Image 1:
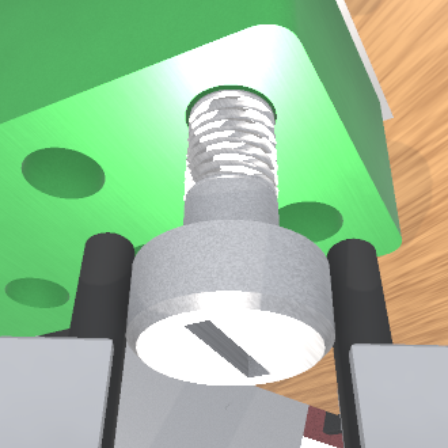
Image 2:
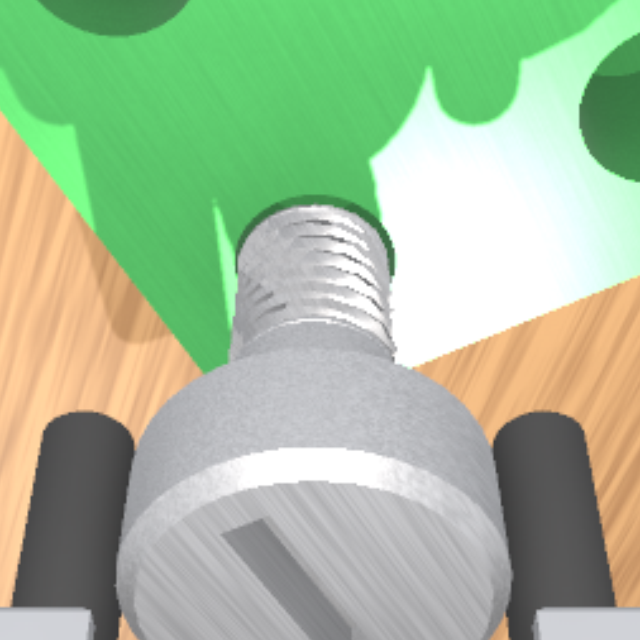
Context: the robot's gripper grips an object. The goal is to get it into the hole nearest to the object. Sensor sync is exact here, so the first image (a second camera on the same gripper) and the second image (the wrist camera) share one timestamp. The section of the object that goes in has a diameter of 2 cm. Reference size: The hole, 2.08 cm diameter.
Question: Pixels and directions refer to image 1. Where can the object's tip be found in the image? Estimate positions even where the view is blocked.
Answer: (231, 118)
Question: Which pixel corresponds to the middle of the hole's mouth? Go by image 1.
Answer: (230, 118)
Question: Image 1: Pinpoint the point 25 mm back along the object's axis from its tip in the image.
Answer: (231, 207)
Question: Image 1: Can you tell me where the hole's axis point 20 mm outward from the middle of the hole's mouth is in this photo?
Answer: (230, 188)
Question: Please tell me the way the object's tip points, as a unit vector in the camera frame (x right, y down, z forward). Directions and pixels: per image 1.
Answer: [0.01, -0.83, 0.56]
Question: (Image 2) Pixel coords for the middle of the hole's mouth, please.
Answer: (315, 264)
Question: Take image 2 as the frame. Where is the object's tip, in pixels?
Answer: (313, 265)
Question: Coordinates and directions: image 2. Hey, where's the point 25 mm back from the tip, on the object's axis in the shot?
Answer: (313, 391)
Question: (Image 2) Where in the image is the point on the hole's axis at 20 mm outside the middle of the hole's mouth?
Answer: (315, 361)
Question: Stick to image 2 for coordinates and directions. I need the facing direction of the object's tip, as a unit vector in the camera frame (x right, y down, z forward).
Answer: [0.00, -0.65, 0.76]
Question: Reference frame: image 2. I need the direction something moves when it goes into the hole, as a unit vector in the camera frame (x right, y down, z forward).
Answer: [0.00, -0.65, 0.76]
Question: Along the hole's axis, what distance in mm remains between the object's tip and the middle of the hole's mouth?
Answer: 0.1 mm
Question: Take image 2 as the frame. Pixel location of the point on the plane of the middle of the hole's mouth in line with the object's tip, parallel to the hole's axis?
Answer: (313, 265)
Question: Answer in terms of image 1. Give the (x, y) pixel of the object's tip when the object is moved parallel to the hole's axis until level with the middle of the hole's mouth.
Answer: (231, 117)
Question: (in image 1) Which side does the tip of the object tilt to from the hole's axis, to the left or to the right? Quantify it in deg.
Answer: 0.0°
